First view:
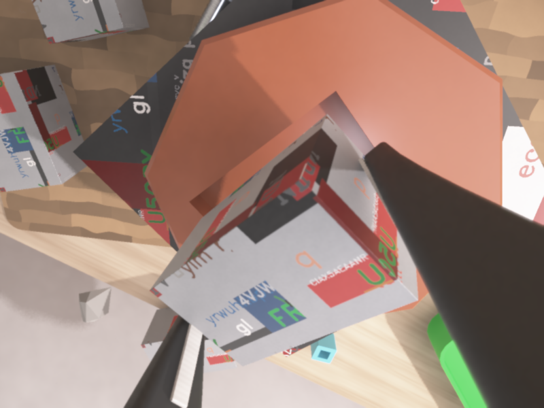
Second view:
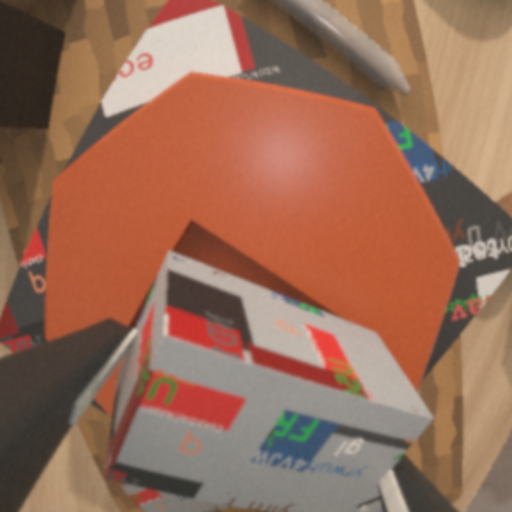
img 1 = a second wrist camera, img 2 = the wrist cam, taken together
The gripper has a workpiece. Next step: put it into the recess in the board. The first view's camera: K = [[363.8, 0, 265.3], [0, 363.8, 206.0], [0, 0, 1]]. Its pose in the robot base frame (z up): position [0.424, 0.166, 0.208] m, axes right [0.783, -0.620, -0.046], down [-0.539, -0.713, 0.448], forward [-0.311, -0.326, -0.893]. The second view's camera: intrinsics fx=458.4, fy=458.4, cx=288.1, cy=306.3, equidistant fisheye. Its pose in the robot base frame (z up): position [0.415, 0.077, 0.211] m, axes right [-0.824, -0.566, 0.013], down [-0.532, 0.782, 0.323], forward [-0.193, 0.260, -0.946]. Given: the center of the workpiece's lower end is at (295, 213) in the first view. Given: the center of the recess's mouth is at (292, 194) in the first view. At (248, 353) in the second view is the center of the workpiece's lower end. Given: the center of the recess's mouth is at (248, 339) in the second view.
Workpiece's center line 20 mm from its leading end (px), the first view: (279, 255)
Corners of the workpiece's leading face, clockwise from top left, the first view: (201, 218), (327, 113), (411, 208), (272, 283)
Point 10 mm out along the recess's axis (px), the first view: (293, 207)
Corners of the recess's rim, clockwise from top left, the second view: (191, 219), (377, 341), (298, 438), (123, 335)
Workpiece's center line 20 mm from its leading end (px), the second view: (262, 406)
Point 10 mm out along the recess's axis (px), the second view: (245, 354)
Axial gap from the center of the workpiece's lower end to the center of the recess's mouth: 11.6 mm
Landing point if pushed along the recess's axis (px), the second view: (251, 336)
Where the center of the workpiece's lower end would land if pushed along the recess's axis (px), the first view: (294, 197)
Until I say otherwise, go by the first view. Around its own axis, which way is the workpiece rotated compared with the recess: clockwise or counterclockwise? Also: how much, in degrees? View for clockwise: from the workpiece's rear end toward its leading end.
7 deg counterclockwise
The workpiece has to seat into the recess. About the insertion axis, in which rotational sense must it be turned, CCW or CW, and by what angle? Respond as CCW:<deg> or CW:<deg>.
CW:7
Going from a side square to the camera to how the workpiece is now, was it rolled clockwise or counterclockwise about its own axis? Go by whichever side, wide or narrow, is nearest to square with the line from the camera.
Clockwise
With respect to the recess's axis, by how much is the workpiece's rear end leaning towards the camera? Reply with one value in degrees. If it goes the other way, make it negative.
-7
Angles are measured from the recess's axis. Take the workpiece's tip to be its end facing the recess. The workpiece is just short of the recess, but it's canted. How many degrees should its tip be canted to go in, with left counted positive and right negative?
+14°
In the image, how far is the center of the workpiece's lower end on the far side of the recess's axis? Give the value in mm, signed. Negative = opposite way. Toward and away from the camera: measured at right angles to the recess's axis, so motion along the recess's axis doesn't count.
1.3
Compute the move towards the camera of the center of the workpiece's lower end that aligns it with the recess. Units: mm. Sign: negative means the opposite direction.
1.3
